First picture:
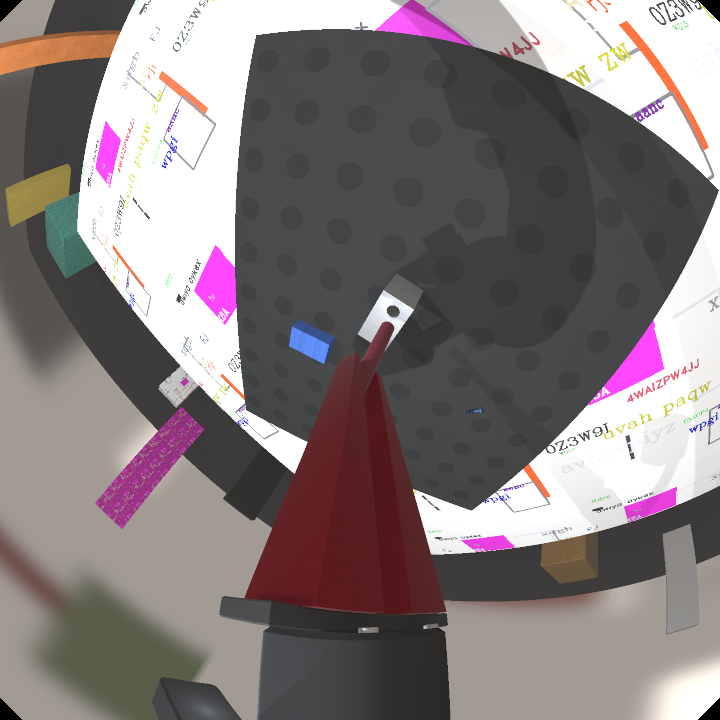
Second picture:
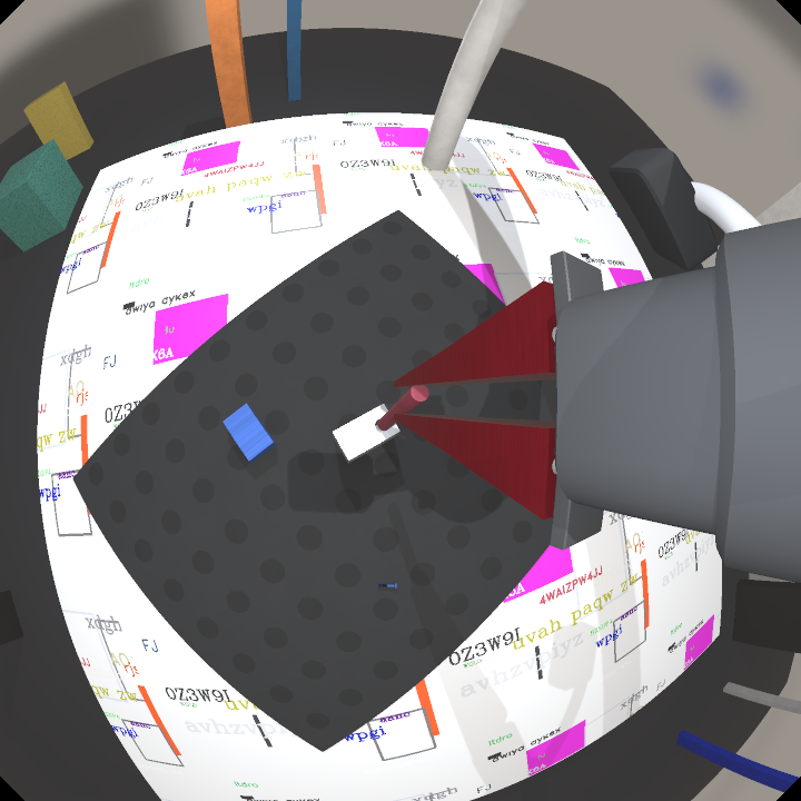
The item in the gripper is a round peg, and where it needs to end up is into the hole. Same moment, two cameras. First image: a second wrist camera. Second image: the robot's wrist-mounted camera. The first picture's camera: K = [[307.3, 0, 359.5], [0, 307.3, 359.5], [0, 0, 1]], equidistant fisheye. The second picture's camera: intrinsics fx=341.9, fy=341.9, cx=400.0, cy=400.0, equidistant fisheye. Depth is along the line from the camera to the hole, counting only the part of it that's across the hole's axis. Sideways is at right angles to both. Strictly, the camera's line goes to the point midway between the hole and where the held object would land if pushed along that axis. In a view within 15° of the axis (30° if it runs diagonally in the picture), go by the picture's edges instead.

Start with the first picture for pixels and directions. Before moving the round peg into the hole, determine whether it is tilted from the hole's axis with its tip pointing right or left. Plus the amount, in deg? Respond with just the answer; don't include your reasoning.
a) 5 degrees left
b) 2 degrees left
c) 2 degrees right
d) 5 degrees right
b

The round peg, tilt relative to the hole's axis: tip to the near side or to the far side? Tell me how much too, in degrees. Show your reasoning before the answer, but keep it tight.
Tip at [387, 327]
50 mm back along its center line: [367, 367]
If it were straight, that would be at [361, 371]
The difference has a component of 6.6 px to the near side
At about 1.28 px/mm, that's 6.6 / 1.28 = 5.2 mm
Its back end leans asin(5.2 / 50) = 6° that way, so its tip points to the far side
Final answer: Far side, 6 degrees

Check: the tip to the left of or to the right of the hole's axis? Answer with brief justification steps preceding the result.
Tip at [387, 327], hole at [393, 311]
Gap along the axis ≈ 19.6 mm
Pushed straight in, it lands at [395, 314]
Its miss has a component of 3.5 px right
Scale that way ≈ 1.35 px/mm
Offset = 3.5 / 1.35 = 2.6 mm
Final answer: Right
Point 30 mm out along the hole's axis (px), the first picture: [380, 331]
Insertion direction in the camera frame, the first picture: [0.36, -0.57, 0.73]
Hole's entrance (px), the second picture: [381, 424]
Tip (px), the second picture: [384, 424]
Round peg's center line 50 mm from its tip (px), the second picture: [402, 408]
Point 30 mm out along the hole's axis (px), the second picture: [385, 417]
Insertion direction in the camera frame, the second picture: [-0.16, 0.24, 0.96]
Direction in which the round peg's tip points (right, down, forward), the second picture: [-0.27, 0.26, 0.93]
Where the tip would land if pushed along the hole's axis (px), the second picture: [381, 428]

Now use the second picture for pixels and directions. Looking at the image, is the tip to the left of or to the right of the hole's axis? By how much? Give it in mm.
0.0 mm
